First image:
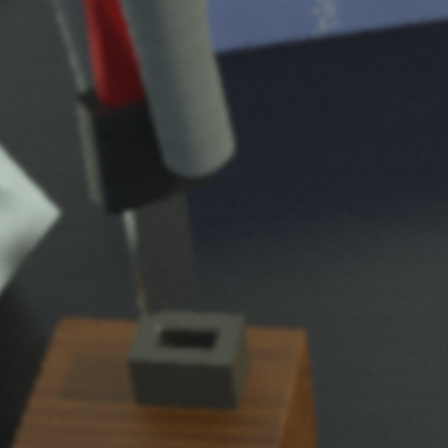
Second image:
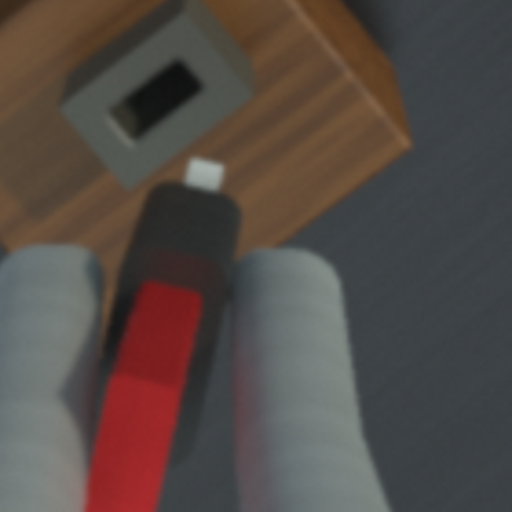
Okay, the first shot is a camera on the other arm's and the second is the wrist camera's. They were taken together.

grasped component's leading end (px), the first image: [168, 302]
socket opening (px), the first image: [185, 337]
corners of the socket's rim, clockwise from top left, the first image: [159, 326], [217, 329], [212, 348], [153, 344]
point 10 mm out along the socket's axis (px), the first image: [175, 279]
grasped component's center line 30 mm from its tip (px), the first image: [139, 88]
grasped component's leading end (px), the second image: [198, 202]
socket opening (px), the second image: [155, 102]
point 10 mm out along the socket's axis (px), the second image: [149, 145]
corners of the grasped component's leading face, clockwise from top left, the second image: [192, 156], [224, 164], [205, 247], [173, 239]
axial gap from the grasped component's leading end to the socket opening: 11.2 mm
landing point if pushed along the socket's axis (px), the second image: [202, 150]
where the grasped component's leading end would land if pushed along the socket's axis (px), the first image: [180, 368]

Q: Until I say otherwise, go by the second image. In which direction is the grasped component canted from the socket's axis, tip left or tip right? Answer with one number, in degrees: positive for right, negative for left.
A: 4

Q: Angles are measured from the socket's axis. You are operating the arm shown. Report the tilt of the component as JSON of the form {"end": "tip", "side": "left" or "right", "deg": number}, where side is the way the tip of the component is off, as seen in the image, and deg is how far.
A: {"end": "tip", "side": "right", "deg": 4}

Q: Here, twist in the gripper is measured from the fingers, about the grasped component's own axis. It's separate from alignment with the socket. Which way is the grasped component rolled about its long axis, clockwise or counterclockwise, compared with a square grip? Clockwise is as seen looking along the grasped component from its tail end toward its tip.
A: clockwise

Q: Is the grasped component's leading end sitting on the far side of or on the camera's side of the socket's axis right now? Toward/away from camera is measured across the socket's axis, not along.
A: far side

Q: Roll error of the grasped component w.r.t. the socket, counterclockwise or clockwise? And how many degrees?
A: counterclockwise, 39°

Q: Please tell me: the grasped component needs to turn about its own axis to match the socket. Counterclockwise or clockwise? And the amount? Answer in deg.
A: clockwise, 39°

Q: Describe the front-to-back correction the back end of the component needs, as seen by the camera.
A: Leaning away from the camera

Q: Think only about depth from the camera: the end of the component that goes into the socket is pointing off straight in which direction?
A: Away from the camera

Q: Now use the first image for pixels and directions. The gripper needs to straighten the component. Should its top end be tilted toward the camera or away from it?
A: toward

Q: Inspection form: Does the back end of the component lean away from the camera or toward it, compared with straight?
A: The back end leans 5° away from the camera.

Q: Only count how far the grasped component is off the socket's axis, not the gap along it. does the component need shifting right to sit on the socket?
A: yes
